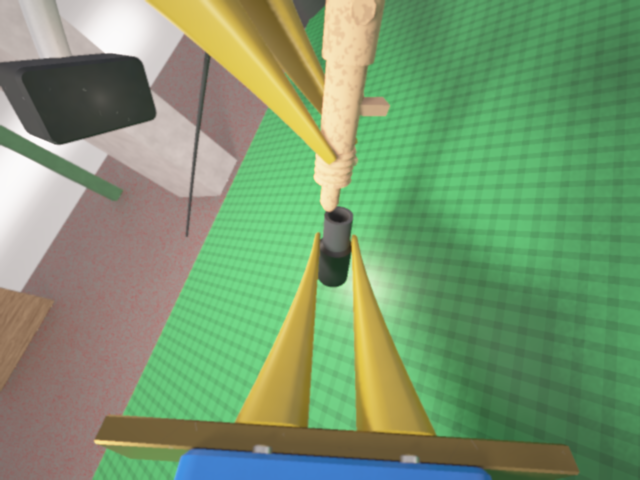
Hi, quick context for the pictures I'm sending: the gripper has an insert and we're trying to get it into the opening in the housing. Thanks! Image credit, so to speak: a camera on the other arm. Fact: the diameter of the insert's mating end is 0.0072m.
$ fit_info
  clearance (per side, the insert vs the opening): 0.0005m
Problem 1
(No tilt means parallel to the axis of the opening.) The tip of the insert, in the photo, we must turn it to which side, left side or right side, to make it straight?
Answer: right
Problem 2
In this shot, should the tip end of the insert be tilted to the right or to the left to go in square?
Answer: It should be tilted to the right.
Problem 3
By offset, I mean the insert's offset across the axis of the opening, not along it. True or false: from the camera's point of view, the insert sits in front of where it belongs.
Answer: False
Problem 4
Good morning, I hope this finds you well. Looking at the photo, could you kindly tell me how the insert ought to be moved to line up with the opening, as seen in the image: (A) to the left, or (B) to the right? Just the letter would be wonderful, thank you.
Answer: B
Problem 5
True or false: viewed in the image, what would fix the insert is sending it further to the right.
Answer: True
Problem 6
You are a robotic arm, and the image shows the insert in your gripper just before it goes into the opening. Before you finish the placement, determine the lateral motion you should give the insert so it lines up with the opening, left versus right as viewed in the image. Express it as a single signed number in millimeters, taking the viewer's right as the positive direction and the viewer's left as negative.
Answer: +4.2 mm
